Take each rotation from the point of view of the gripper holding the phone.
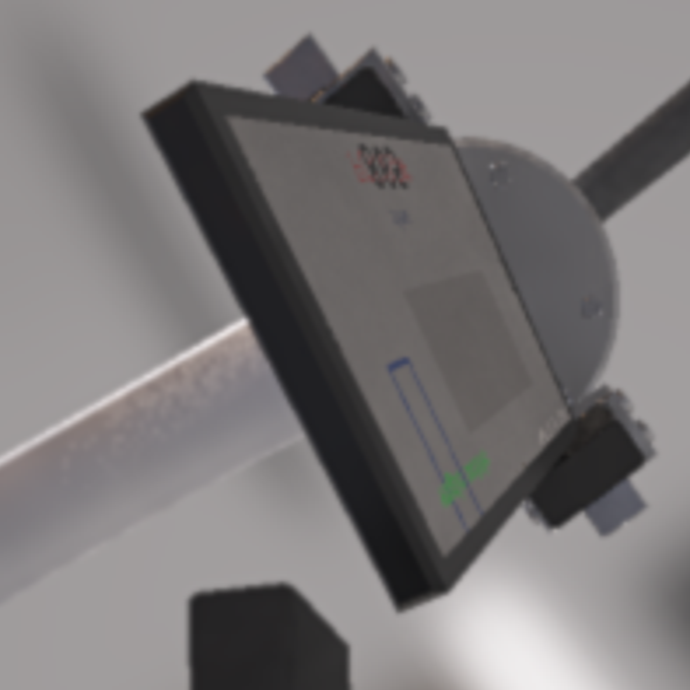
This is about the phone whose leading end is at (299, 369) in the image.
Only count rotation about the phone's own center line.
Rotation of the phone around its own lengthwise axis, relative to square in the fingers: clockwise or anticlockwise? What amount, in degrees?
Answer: Anticlockwise, 11°
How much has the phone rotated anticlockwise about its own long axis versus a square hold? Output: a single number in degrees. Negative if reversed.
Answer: 11
